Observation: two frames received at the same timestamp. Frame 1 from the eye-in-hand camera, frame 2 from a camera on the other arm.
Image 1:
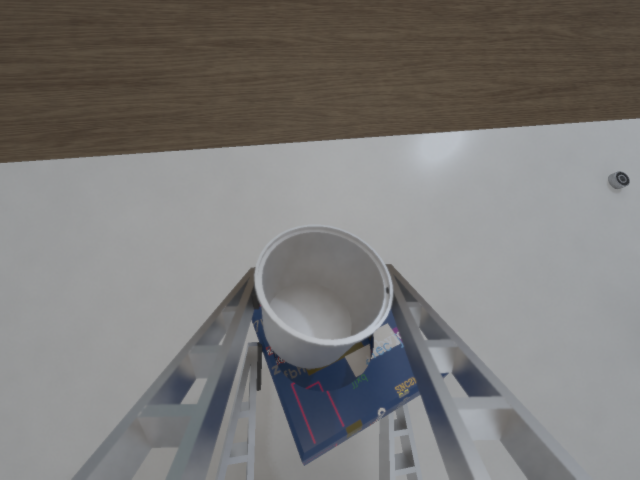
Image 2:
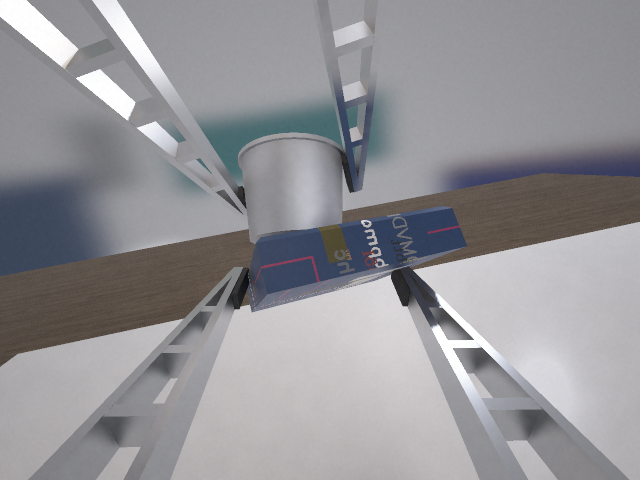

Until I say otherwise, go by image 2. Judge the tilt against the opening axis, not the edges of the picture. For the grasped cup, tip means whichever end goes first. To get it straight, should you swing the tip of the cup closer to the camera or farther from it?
closer
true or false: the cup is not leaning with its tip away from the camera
false
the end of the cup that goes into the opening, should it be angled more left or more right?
right
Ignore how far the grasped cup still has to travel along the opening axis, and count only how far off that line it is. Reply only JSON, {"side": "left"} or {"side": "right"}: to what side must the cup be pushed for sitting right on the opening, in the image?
{"side": "right"}
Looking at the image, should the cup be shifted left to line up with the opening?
No
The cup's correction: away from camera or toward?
Toward the camera.
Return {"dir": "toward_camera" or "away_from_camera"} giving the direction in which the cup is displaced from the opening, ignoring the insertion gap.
{"dir": "away_from_camera"}
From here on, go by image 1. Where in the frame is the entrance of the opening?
(322, 335)
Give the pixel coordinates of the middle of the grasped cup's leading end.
(309, 321)
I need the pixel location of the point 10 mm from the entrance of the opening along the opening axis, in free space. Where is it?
(322, 326)
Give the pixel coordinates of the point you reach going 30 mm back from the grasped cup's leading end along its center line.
(321, 288)
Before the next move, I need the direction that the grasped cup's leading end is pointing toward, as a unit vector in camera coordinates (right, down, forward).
[-0.19, 0.64, 0.75]
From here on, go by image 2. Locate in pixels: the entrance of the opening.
(313, 253)
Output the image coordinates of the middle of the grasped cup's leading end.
(296, 239)
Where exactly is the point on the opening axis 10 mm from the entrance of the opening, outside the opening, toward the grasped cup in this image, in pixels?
(307, 232)
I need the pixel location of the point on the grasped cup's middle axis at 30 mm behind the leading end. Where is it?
(293, 178)
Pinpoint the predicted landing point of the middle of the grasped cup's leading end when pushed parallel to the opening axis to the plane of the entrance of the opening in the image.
(301, 258)
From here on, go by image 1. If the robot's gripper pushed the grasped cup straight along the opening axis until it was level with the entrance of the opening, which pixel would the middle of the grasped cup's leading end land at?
(310, 329)
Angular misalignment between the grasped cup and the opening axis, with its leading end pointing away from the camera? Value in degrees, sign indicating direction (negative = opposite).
2.9
